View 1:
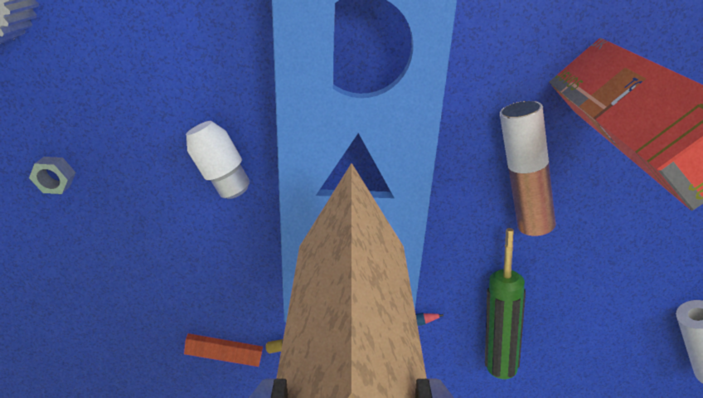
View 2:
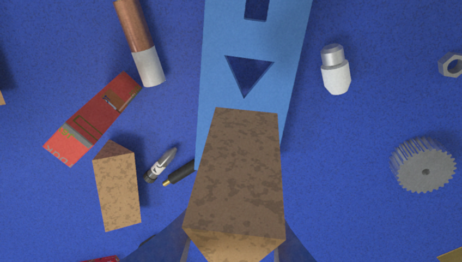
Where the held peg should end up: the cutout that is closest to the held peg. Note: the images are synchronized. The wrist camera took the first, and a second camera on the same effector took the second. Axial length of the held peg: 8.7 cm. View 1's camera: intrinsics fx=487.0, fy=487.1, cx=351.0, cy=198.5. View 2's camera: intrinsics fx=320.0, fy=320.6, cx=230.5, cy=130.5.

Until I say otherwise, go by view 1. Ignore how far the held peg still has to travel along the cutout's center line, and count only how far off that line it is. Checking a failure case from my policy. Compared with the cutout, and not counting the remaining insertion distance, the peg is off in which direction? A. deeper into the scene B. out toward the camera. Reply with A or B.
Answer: B
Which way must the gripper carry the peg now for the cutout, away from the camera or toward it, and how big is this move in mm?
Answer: Away from the camera, 12.1 mm.
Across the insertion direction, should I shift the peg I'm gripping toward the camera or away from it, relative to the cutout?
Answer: I should shift it away from the camera.
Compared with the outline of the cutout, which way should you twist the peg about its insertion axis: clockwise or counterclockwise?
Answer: Twist it clockwise.
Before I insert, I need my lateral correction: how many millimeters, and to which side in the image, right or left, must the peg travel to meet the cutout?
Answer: 1.9 mm, right
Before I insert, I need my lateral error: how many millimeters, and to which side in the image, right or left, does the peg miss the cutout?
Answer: 1.9 mm, left
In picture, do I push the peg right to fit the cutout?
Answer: Yes
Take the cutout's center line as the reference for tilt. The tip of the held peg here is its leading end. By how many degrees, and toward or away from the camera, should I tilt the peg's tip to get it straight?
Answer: 2 degrees, toward the camera.
